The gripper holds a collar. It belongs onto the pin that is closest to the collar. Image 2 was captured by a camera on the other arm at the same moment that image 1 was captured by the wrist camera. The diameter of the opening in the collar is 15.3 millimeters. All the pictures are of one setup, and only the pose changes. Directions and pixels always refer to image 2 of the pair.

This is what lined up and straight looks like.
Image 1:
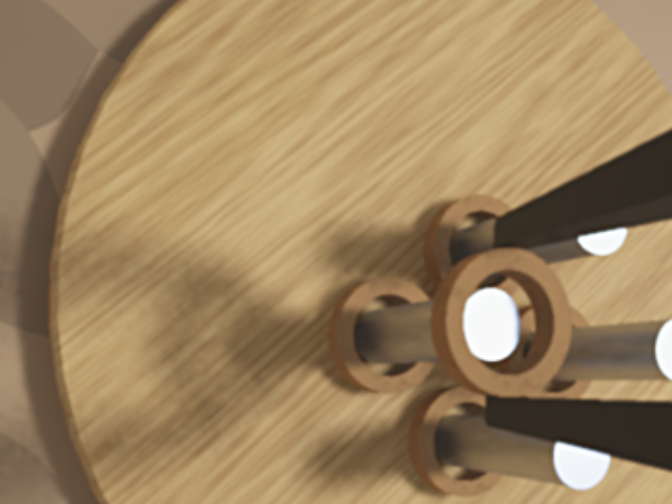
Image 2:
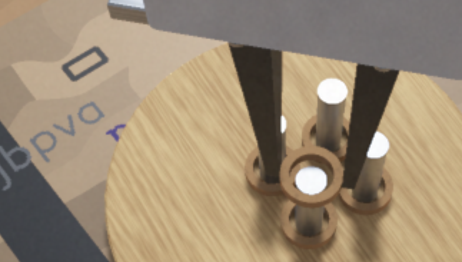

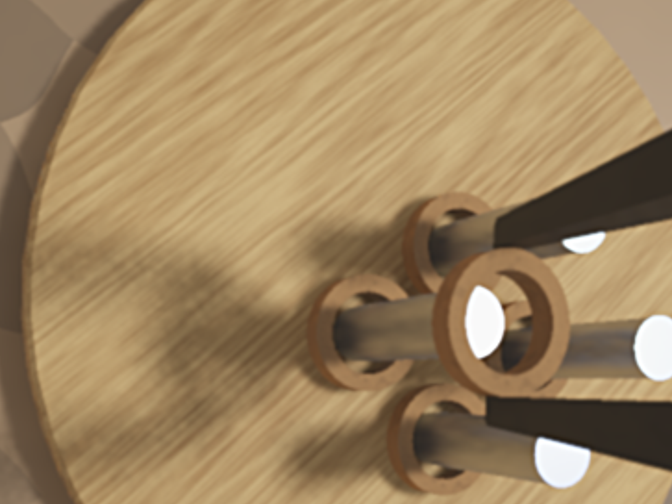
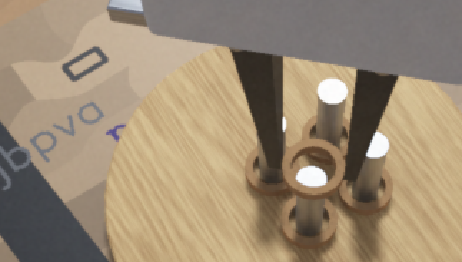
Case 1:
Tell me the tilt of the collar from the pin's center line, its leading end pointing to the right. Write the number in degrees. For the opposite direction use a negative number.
0
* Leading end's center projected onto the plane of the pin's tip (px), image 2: [313, 173]
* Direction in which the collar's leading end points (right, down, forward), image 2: [-0.07, 0.45, 0.89]

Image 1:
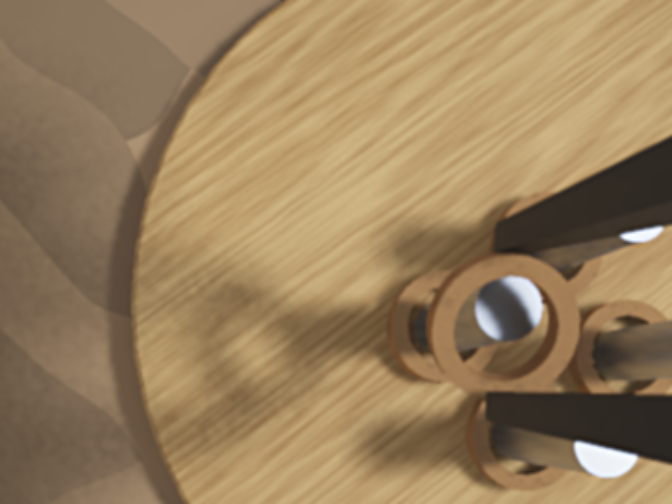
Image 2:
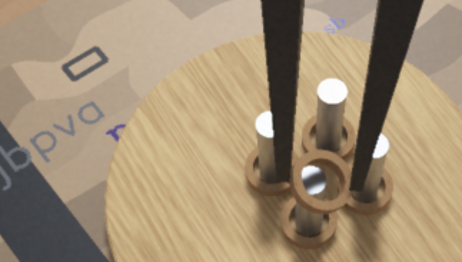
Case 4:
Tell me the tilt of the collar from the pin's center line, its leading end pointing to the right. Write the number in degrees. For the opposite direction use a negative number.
-17
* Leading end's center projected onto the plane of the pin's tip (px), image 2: [318, 188]
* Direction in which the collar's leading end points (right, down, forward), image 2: [-0.35, 0.35, 0.87]
